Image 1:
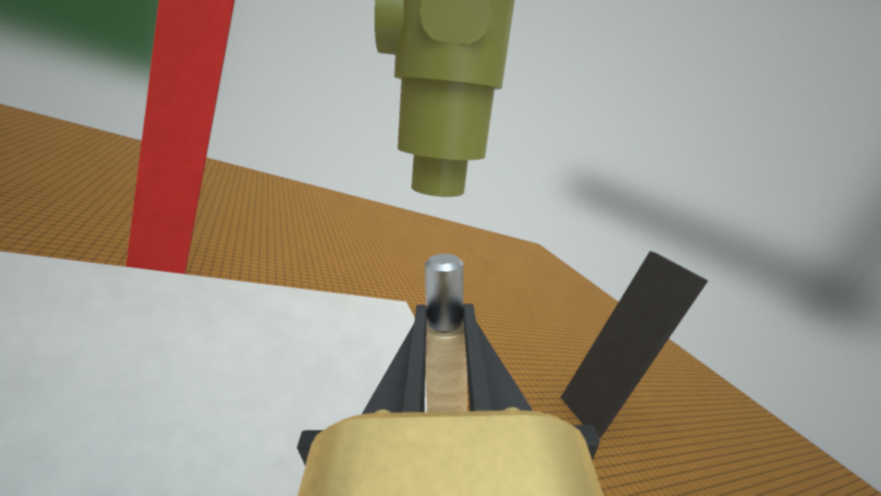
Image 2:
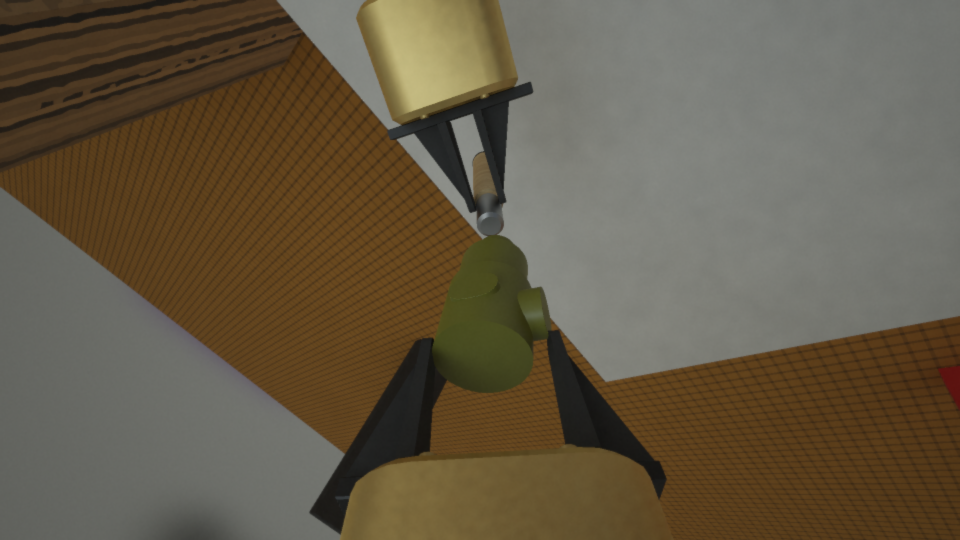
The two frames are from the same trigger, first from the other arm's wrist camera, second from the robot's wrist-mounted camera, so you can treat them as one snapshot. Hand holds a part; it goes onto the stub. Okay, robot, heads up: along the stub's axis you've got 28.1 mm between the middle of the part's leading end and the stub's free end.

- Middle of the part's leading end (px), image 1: (437,190)
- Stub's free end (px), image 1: (443,258)
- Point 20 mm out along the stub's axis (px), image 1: (442,211)
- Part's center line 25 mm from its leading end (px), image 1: (444,122)
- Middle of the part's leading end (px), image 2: (496,251)
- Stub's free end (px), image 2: (490,226)
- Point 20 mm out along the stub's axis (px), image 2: (492,243)
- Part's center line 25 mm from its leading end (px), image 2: (492,279)
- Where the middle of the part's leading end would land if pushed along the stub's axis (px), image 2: (493,226)
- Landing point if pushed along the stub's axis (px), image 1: (439,258)
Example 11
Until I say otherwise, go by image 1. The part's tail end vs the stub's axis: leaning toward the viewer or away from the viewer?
Toward
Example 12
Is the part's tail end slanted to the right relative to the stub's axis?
Yes
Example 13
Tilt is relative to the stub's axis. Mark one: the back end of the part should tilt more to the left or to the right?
left
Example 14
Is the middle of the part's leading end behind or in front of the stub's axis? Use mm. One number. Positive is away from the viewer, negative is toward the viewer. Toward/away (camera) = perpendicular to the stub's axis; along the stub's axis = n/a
1.1
